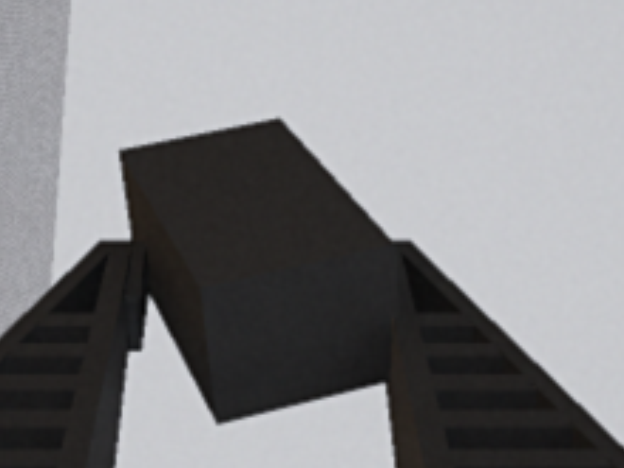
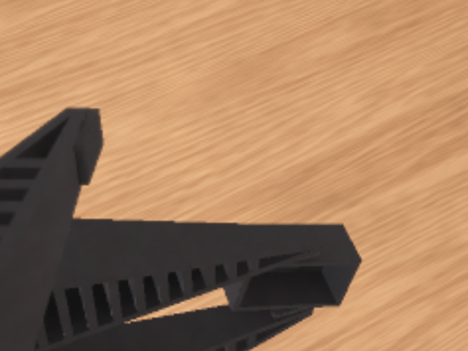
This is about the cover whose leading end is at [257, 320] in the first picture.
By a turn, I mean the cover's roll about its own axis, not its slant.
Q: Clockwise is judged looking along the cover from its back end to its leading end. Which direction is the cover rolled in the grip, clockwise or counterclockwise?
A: counterclockwise
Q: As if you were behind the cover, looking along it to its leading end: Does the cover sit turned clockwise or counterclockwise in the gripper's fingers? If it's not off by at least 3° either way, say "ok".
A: counterclockwise
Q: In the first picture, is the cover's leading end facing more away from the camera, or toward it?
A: away
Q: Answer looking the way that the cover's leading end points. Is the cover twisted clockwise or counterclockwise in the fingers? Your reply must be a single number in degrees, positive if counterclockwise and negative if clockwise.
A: 17.5
